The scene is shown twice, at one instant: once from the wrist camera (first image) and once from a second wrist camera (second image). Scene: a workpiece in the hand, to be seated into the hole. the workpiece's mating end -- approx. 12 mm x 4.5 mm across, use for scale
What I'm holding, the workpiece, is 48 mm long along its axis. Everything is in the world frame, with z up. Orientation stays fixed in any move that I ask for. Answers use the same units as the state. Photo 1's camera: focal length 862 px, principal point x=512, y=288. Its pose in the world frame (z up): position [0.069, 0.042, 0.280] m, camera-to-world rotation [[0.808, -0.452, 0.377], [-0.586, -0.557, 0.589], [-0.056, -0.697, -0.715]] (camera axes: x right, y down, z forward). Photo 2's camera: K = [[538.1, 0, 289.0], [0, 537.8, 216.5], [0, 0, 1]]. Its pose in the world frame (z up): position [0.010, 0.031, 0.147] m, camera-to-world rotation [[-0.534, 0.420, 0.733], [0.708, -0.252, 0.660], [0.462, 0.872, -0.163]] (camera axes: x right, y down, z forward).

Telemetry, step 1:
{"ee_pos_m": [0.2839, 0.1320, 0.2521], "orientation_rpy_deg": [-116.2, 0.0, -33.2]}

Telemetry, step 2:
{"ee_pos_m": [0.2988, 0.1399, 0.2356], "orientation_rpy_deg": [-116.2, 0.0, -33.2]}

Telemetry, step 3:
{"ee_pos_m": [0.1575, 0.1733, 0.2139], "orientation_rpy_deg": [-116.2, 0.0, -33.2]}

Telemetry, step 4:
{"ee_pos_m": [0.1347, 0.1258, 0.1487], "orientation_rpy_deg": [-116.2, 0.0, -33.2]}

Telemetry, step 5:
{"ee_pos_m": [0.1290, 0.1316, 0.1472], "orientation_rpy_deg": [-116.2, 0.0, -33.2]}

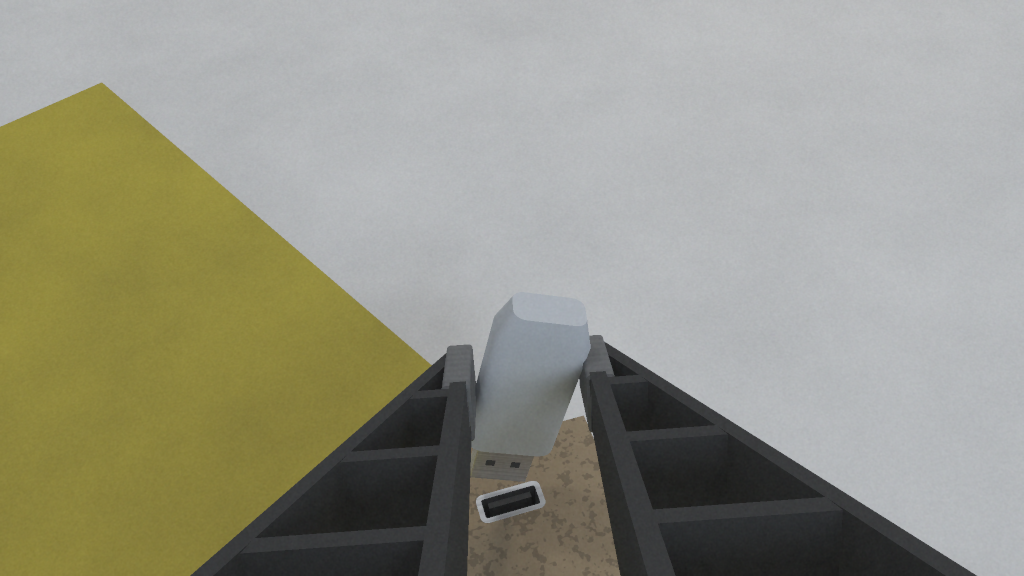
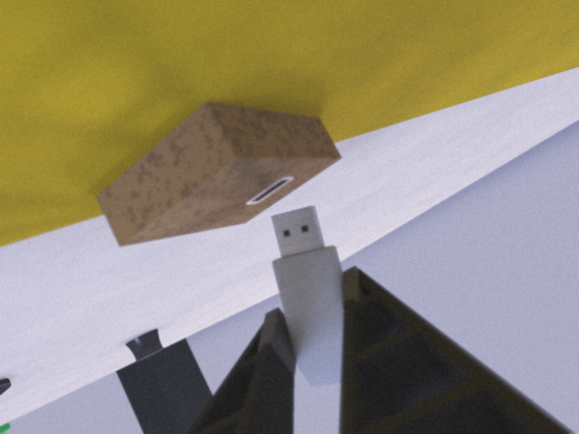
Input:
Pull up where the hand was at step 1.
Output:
[0.2839, 0.1320, 0.2521]
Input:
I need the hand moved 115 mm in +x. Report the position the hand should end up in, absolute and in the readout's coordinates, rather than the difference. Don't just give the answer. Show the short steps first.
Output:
Now at [0.1290, 0.1316, 0.1472]
Move by [0.1150, 0.0000, 0.0000]
x: 0.1290 + 0.1150 = 0.2440
y: 0.1316 + 0.0000 = 0.1316
z: 0.1472 + 0.0000 = 0.1472
Final answer: [0.2440, 0.1316, 0.1472]
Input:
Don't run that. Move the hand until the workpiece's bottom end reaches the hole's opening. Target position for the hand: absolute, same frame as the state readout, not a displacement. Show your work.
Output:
Now at [0.1290, 0.1316, 0.1472]
Move by [0.0003, -0.0038, -0.0075]
x: 0.1290 + 0.0003 = 0.1293
y: 0.1316 - 0.0038 = 0.1278
z: 0.1472 - 0.0075 = 0.1397
Final answer: [0.1293, 0.1278, 0.1397]
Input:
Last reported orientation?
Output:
[-116.2, 0.0, -33.2]
